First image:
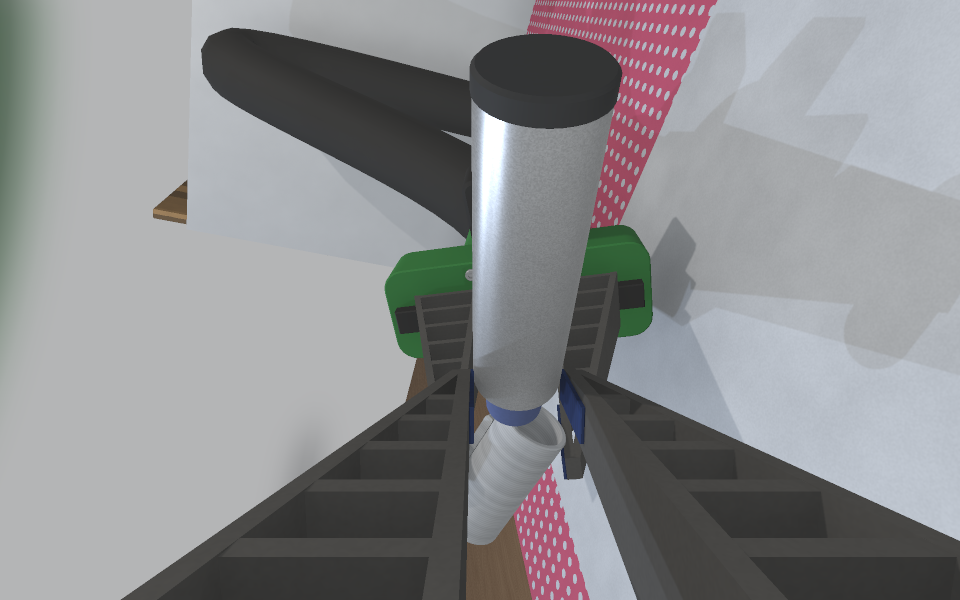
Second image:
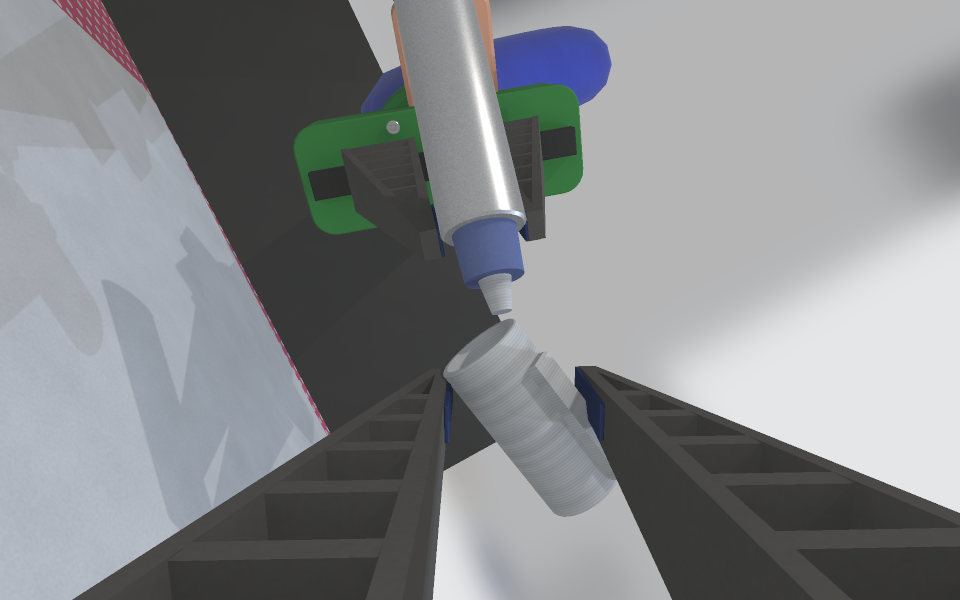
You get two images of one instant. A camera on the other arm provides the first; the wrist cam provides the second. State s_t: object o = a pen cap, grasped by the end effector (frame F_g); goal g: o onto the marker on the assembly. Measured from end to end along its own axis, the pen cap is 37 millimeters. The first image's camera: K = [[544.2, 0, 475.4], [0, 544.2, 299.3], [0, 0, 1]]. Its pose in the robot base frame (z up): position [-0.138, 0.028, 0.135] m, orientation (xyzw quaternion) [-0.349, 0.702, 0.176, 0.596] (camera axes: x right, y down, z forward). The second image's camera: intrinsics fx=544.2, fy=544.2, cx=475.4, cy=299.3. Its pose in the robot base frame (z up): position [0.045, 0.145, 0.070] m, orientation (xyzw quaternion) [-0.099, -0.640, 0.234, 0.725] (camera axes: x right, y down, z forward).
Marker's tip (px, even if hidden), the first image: (512, 418)
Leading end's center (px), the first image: (535, 422)
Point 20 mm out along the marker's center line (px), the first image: (508, 457)
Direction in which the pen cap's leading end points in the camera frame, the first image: [0.45, -0.80, -0.39]
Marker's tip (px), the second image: (502, 312)
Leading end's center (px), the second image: (478, 346)
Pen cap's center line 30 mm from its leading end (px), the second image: (566, 458)
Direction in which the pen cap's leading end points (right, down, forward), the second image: [-0.61, -0.78, -0.14]
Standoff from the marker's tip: 6 mm
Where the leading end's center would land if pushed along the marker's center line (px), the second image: (471, 315)
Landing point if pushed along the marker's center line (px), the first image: (537, 408)
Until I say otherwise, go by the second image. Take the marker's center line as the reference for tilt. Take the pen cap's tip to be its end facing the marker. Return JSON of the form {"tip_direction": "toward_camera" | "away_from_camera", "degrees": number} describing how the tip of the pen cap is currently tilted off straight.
{"tip_direction": "toward_camera", "degrees": 23}
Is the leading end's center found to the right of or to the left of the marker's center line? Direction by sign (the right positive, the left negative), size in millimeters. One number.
-6
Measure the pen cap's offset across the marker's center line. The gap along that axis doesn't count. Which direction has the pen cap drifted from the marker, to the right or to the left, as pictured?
It has drifted to the left.
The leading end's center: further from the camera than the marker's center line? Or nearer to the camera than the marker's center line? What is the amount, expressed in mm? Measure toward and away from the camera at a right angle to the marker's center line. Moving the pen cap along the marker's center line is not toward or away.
Nearer, 3 mm
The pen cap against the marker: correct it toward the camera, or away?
away
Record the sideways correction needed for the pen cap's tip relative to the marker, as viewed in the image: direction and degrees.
Right, 25°
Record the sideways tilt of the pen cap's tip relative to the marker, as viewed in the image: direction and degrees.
Left, 25°
